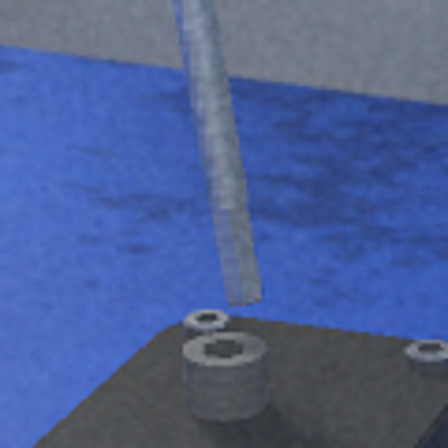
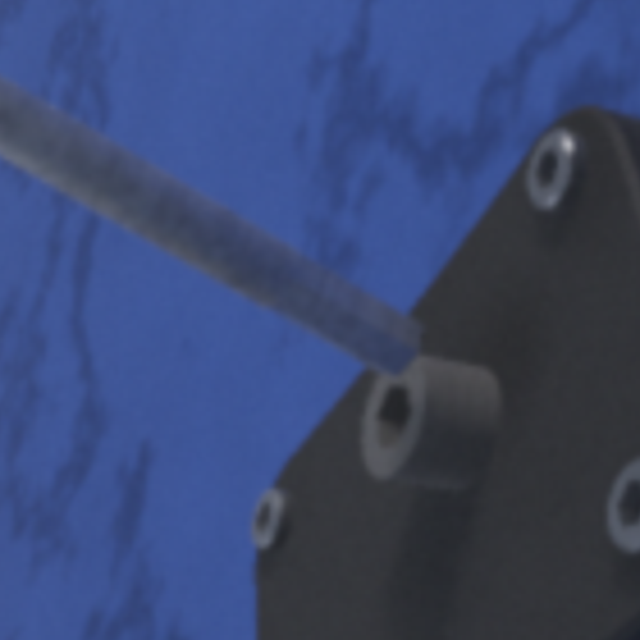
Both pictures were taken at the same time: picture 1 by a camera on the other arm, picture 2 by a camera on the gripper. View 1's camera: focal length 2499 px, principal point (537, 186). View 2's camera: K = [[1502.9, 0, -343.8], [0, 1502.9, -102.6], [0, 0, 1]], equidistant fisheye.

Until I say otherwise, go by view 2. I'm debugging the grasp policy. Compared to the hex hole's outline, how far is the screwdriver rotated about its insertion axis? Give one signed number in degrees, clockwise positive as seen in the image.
9.1°
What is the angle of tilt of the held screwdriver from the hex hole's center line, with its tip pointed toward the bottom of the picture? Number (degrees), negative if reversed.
16.1
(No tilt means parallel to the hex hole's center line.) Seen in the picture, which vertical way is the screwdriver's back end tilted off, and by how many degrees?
Up, 16.1°
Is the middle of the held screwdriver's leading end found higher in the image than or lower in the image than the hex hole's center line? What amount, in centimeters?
Higher, 0.41 cm
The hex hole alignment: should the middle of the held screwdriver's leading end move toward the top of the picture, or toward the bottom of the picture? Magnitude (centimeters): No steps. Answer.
Down, 0.41 cm
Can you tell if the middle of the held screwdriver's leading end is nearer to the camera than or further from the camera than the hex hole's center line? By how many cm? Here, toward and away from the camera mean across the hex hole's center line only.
Nearer, 0.45 cm
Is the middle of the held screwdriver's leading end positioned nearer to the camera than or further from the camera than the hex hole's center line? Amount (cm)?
Nearer, 0.45 cm
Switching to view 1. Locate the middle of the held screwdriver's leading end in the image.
(246, 302)
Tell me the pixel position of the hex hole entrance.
(224, 348)
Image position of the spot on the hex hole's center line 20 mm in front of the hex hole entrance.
(217, 159)
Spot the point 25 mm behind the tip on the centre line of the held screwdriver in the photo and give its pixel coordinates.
(203, 59)
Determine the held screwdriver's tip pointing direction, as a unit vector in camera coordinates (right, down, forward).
[0.16, 0.98, 0.13]
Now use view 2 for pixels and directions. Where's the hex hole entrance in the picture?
(393, 415)
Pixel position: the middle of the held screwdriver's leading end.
(406, 352)
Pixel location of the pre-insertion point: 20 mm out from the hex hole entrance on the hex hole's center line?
(115, 358)
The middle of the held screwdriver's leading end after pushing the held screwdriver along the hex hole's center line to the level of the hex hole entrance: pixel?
(439, 358)
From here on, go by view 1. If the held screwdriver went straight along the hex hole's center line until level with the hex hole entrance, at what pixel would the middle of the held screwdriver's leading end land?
(247, 325)
